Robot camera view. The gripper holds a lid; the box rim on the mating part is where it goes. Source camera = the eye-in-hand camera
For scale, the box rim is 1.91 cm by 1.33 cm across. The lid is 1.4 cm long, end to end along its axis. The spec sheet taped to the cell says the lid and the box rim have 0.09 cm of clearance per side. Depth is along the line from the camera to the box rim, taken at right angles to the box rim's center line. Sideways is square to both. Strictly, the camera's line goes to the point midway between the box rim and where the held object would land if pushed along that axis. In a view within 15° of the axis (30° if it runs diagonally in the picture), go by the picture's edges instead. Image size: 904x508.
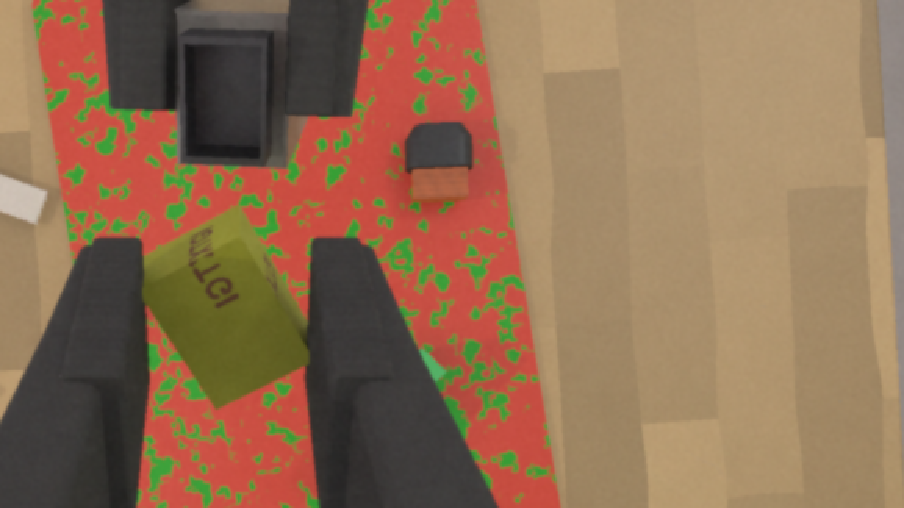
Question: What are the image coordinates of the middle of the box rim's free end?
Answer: (222, 102)
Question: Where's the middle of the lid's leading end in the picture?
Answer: (227, 289)
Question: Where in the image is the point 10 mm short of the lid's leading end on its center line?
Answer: (227, 315)
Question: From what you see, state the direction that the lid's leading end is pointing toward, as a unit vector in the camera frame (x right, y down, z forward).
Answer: [-0.01, -0.49, 0.87]
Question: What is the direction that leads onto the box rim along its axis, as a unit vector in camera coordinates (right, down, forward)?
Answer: [0.15, -0.46, 0.88]
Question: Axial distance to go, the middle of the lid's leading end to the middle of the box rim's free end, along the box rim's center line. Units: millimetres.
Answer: Unclear from nearly end-on: about 0 to 12 mm. A look from the side would help.
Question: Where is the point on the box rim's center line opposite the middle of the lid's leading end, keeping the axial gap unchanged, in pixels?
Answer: (216, 110)
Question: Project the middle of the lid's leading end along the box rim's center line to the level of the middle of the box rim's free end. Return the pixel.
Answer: (232, 277)
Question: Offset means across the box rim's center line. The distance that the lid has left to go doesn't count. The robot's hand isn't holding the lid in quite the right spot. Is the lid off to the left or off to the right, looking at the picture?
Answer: It's off to the right.
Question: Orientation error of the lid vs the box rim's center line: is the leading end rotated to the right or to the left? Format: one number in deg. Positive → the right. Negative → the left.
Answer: -9.0
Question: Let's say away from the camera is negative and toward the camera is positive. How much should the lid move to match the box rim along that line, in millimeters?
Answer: +24 mm
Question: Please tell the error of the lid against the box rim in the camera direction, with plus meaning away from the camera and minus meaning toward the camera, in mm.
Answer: +24 mm
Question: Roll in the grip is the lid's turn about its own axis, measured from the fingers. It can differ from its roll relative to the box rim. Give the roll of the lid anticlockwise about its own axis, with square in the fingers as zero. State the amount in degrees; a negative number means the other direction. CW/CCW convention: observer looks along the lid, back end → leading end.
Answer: 29.5
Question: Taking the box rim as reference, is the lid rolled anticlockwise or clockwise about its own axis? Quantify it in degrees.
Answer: Anticlockwise, 29.5°
